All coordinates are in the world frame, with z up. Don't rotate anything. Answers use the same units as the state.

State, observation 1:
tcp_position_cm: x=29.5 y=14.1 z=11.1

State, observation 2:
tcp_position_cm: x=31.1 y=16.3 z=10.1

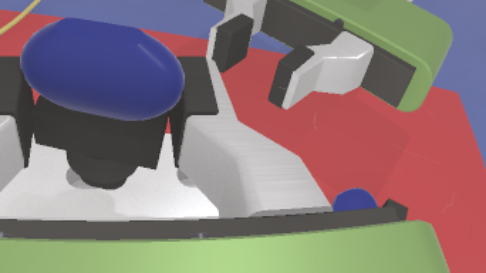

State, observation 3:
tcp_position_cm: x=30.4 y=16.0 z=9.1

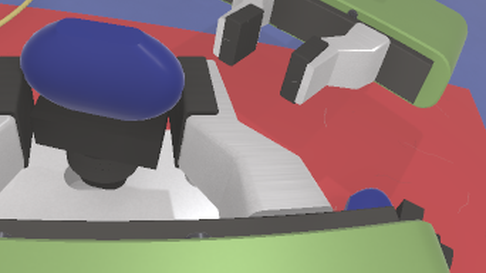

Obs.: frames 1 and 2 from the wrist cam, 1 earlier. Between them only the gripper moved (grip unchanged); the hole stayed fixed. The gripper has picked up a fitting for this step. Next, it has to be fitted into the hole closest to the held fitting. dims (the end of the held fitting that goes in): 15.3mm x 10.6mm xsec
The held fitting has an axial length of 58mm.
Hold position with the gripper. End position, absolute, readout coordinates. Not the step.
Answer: x=30.4 y=16.0 z=9.1
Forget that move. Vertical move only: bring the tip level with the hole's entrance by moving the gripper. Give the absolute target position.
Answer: x=30.4 y=16.0 z=9.0
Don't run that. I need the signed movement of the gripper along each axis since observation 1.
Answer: x=0.9 y=1.9 z=-2.0
